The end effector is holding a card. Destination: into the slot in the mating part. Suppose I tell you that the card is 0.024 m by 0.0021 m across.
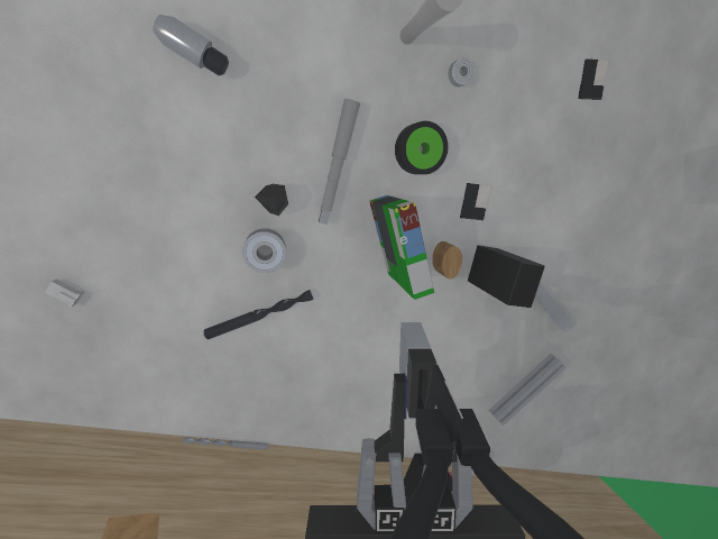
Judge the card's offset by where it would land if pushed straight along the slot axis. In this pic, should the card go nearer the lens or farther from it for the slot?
Farther
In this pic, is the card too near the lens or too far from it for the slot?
Too near
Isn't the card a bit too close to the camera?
Yes
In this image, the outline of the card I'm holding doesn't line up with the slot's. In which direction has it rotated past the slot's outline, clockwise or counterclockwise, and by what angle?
Clockwise, 6°.
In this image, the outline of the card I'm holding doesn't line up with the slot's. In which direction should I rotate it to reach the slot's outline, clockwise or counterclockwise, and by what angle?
Counterclockwise, 6°.
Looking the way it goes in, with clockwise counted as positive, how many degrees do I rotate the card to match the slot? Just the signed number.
-6
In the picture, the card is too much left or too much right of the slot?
Too much right
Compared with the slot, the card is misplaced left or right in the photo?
Right
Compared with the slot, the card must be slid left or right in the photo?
Left
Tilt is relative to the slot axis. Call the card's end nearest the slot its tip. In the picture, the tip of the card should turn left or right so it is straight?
right
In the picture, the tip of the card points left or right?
left
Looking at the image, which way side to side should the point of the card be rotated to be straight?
Right
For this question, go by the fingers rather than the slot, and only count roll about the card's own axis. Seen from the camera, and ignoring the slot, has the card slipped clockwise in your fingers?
Yes
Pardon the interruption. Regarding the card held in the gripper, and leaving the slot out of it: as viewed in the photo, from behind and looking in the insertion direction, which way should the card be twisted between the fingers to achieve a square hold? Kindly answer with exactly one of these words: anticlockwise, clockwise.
anticlockwise
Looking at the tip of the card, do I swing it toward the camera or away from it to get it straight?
Away
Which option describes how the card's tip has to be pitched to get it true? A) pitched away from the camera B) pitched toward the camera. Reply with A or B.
A
